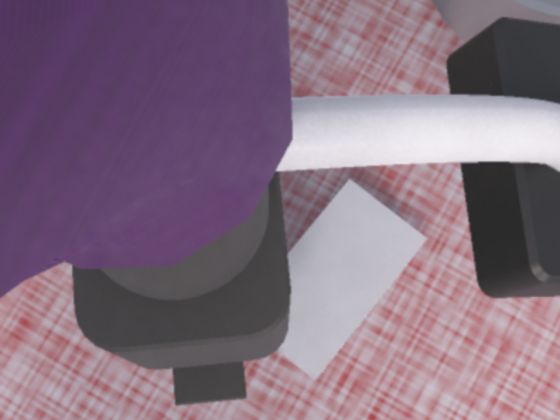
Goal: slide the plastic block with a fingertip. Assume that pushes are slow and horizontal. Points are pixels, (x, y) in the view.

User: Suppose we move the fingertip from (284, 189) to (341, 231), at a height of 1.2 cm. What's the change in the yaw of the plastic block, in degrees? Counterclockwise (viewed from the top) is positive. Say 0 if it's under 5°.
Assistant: -24
